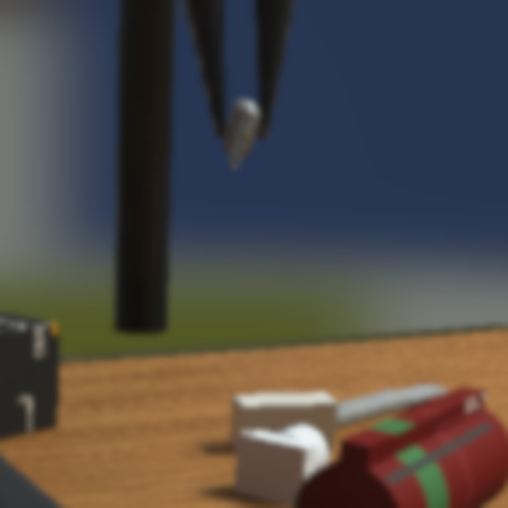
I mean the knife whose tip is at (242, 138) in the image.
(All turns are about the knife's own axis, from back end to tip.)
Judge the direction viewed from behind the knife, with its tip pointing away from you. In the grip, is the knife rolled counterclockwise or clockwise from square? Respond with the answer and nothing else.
Counterclockwise
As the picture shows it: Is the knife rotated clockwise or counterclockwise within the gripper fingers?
Clockwise
